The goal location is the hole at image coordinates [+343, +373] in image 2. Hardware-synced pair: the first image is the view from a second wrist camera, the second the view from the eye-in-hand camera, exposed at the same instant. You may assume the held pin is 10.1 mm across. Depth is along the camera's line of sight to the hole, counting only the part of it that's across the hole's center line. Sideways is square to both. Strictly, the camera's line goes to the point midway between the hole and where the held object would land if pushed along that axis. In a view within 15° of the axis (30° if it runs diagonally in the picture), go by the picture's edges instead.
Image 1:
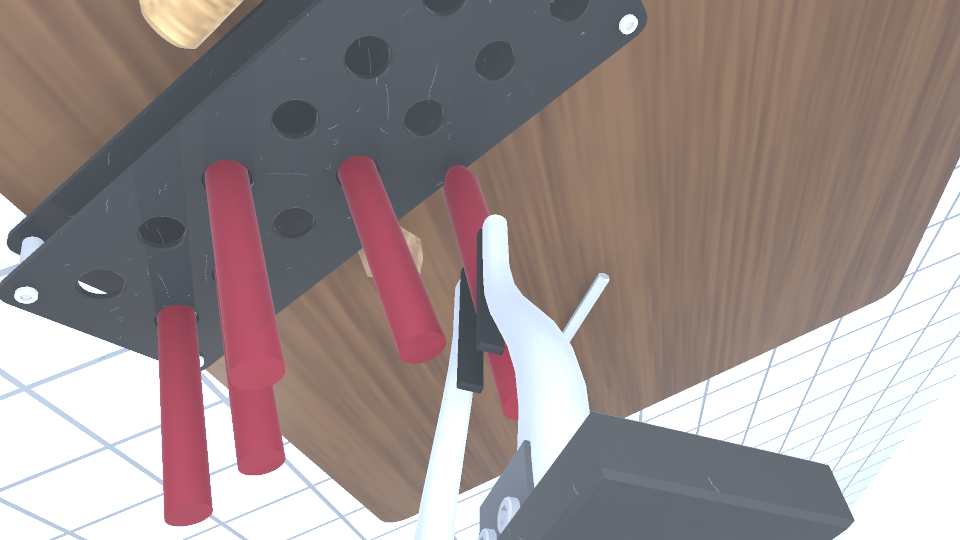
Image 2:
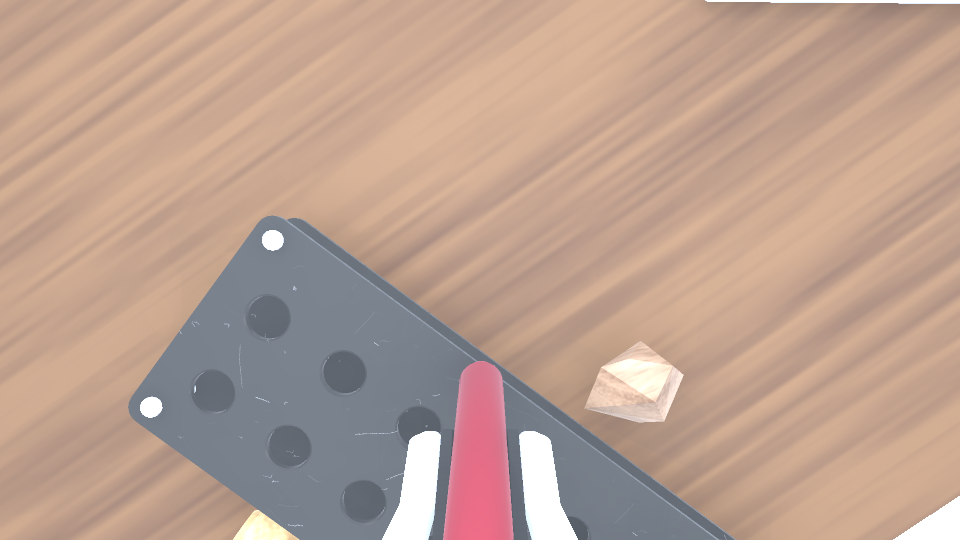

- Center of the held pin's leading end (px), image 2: (481, 372)
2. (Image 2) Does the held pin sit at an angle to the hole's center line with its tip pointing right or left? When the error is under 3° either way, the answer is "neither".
neither
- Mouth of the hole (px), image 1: (495, 62)
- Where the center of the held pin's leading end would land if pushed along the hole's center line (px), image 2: (481, 371)
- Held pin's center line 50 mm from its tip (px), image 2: (479, 481)
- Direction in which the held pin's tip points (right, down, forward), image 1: [-0.20, -0.68, 0.71]
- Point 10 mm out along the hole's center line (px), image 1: (510, 82)
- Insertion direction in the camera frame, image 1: [-0.34, -0.69, 0.63]
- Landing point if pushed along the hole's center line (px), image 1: (455, 171)
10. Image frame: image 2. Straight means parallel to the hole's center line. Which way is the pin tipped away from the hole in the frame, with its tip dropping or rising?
rising
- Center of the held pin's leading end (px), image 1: (457, 174)
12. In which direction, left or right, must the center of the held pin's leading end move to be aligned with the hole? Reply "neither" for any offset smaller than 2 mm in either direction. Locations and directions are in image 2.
Left
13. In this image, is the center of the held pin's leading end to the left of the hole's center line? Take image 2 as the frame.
No
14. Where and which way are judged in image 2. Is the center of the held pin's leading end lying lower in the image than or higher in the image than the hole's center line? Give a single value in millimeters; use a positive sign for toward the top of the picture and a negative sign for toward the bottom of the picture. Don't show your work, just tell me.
0.5
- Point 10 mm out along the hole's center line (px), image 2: (334, 382)
